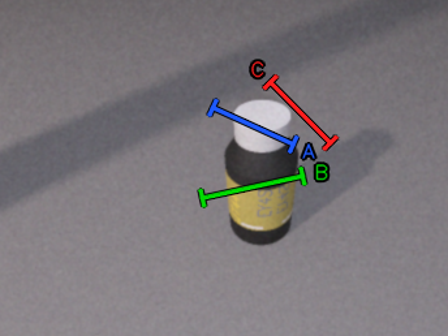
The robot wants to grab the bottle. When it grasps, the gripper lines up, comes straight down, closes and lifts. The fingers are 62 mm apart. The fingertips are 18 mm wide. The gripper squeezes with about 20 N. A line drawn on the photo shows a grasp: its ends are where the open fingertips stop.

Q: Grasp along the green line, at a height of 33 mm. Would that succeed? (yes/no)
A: yes
